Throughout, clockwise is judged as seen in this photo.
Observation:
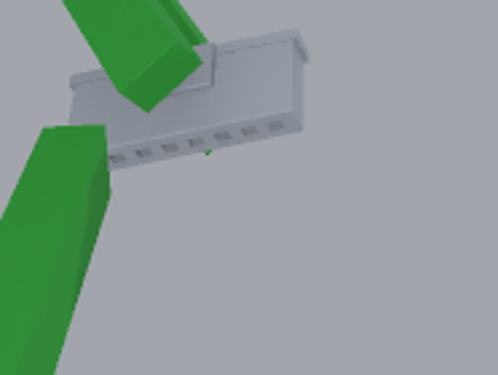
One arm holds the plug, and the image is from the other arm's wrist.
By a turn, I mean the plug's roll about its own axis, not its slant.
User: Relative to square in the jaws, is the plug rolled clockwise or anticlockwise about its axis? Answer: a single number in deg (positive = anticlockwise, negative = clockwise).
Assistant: -10.6

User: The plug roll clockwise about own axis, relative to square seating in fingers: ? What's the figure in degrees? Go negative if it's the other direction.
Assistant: 10.6
